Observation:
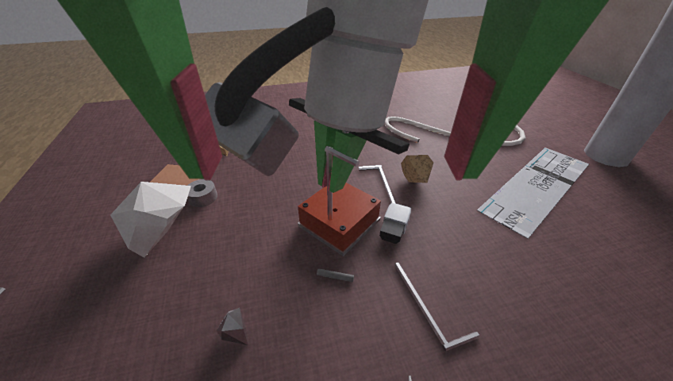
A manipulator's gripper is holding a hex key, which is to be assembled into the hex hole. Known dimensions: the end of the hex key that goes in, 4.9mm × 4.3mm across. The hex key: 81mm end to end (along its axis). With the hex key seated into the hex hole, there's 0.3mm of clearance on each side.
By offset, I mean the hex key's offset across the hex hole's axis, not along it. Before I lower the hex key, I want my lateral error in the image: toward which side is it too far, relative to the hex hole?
The left.

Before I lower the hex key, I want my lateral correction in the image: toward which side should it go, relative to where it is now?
The right.

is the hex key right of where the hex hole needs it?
no

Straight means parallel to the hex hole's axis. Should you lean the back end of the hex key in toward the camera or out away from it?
away

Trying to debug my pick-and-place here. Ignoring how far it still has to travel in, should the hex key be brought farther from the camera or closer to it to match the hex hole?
Farther

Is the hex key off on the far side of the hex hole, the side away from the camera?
No

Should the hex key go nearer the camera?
No
